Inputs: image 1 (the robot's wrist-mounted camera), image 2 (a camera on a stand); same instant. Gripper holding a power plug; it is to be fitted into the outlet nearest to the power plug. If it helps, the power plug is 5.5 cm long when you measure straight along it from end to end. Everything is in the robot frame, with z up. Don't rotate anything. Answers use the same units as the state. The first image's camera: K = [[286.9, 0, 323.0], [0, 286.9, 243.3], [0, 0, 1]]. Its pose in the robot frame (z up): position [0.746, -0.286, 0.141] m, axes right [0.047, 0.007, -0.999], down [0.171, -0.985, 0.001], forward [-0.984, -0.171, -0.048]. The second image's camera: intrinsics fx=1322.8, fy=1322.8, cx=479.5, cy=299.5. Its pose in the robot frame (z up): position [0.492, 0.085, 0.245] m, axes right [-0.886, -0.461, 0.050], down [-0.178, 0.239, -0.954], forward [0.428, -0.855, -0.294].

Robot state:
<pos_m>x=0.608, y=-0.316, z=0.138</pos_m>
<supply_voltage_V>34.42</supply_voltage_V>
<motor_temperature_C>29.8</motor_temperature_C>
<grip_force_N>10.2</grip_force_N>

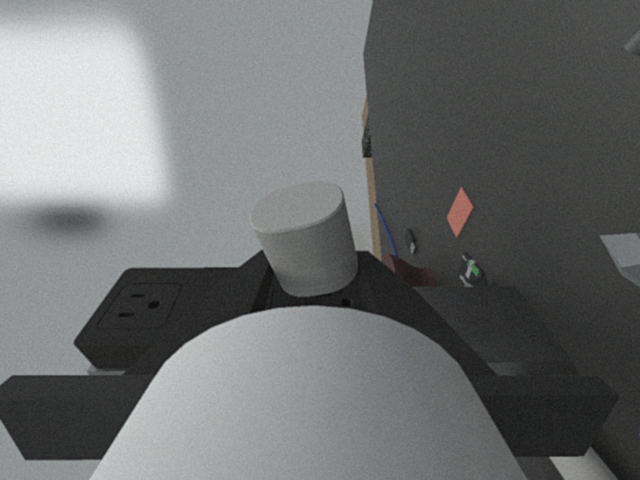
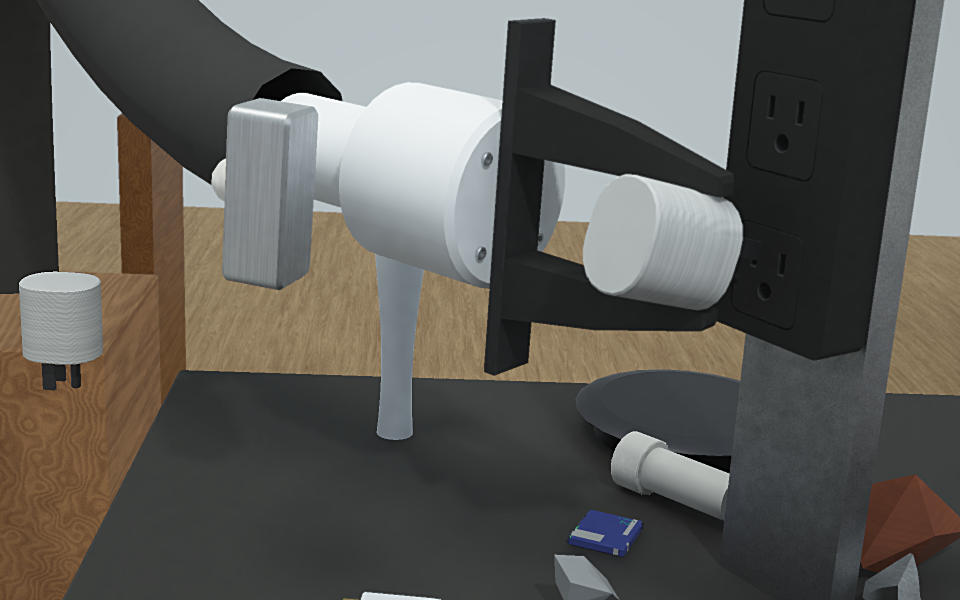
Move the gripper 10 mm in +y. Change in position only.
x=0.000, y=0.010, z=0.000
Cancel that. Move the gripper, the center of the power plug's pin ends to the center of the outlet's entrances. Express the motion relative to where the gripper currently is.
x=-0.007, y=-0.008, z=-0.006
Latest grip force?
10.2 N
